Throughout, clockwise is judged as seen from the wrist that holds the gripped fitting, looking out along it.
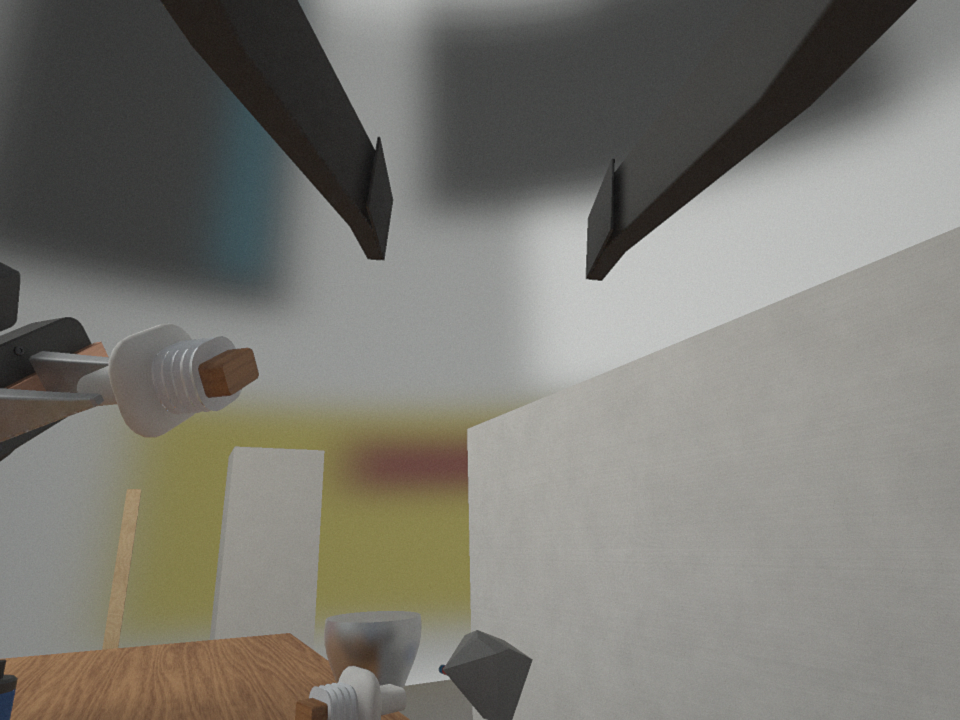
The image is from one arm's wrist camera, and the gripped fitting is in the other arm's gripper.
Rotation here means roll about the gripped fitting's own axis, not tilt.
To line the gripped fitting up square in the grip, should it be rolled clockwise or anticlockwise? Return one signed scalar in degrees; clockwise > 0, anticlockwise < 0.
7
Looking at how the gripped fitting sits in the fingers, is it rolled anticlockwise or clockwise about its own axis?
Anticlockwise
